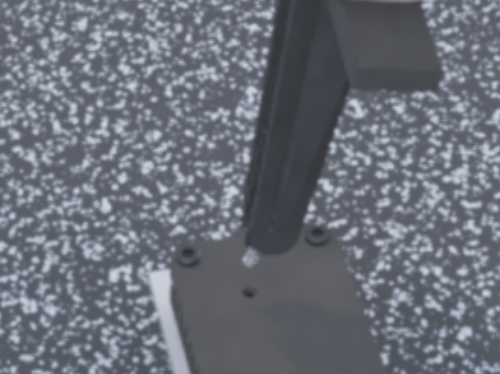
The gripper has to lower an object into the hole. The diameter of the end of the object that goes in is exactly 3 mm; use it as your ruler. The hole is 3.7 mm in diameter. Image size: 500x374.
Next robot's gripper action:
Tilt the object's upper end 22 deg left, pivoting on its leading end. Shift the object 0.7 mm right and 2.0 mm farther from the camera. Then guide it straight in.
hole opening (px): [249, 291]
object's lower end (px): [248, 262]
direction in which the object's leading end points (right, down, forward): [-0.35, 0.53, 0.77]
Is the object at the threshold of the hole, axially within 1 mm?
no
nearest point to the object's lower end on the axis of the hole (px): [251, 256]
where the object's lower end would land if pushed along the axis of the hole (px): [246, 297]
